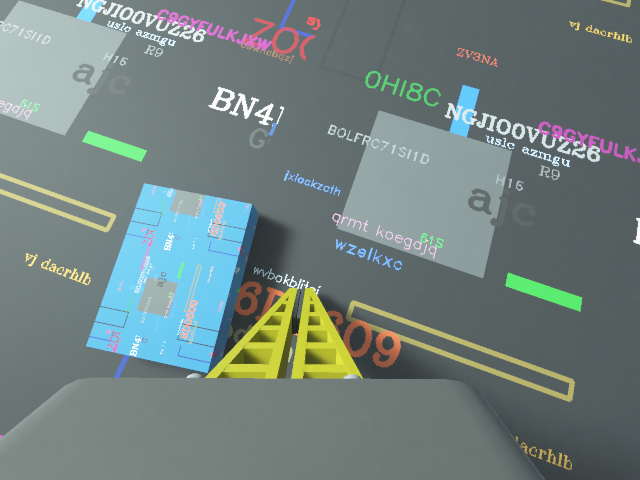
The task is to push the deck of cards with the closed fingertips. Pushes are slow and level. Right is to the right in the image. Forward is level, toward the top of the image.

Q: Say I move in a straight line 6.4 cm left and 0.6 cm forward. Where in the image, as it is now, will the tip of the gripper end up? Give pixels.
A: [181, 283]

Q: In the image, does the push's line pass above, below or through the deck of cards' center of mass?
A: Below it

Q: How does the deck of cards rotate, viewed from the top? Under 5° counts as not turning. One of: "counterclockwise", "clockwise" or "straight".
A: clockwise

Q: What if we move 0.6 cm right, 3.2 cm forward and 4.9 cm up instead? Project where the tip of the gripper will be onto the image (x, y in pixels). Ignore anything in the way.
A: [309, 207]
